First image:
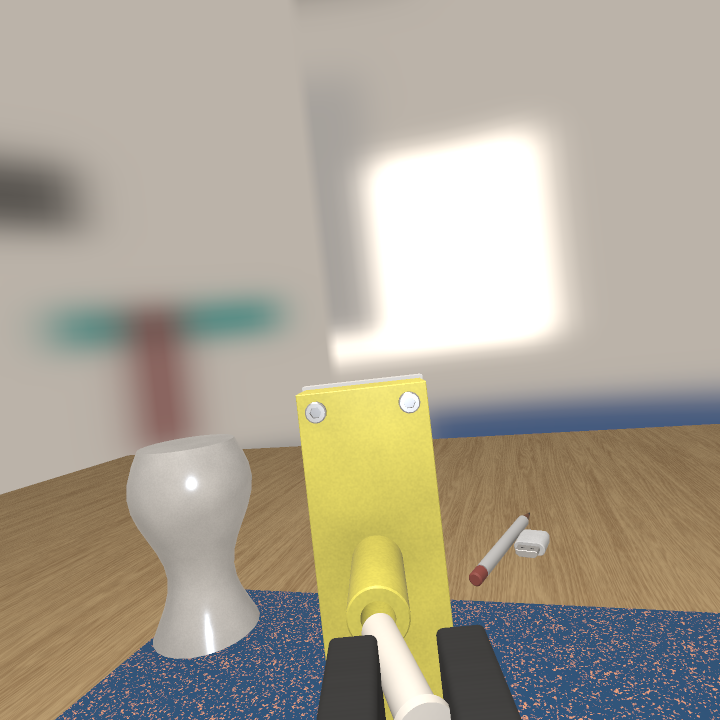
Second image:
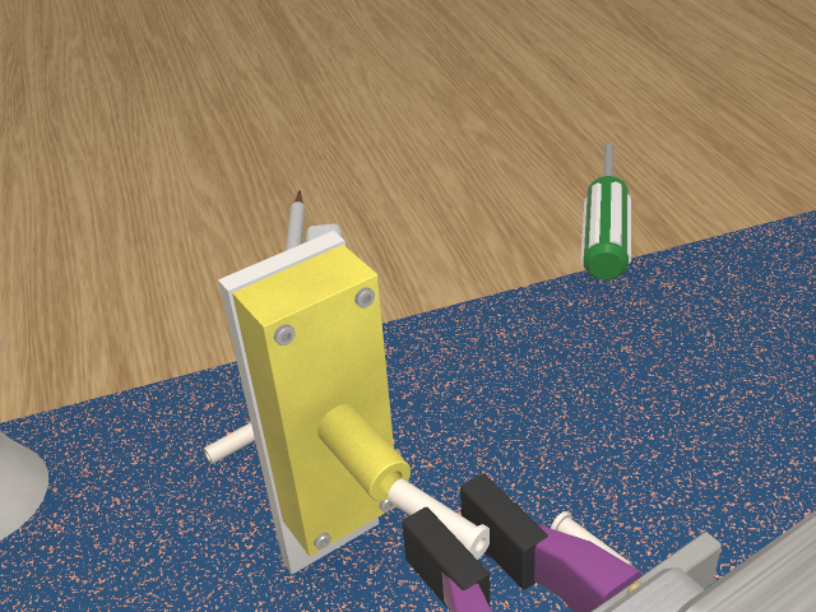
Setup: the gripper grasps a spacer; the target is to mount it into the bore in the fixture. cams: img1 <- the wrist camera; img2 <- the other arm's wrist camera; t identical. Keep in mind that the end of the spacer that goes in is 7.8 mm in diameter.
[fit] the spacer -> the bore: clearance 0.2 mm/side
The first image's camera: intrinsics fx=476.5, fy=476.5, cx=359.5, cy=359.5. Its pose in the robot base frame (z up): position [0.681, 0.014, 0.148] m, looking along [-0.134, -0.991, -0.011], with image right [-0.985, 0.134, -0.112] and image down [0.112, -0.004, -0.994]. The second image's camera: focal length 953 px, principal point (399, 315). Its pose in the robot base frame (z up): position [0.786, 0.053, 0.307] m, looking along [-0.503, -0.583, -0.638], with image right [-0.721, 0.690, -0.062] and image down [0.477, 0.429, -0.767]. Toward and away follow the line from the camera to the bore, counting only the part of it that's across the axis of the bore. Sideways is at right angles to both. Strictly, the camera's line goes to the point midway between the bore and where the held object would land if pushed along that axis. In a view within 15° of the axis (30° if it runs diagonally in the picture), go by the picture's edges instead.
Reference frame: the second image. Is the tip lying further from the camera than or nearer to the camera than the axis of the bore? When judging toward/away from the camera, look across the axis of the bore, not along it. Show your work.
The second image: tip at (396, 490), bore at (391, 482)
The first image: tip at (378, 631), bore at (378, 618)
Let g be the gap along the axis, d the offset away from the second image's camera, and s the offset to the right in the second image
s ≈ -0.4 mm
In the second image it looks 3.0 mm out along the axis: 0.82 g + 0.57 d = 3.0
In the first image it looks 0.1 mm across the axis (right is positive): 0.47 d + 0.88 s = 0.1
Solving: g = 3.0 mm, d = 1.0 mm
Answer: further

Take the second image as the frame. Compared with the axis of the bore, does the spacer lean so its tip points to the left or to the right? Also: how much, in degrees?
left, 13 degrees
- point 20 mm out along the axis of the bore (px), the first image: (379, 678)
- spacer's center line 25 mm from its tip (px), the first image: (414, 707)
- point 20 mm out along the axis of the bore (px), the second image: (429, 525)
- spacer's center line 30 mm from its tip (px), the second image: (475, 541)
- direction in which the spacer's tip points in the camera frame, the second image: [-0.74, -0.38, 0.56]
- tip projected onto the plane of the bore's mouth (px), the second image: (391, 484)
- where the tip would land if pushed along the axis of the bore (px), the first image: (378, 623)
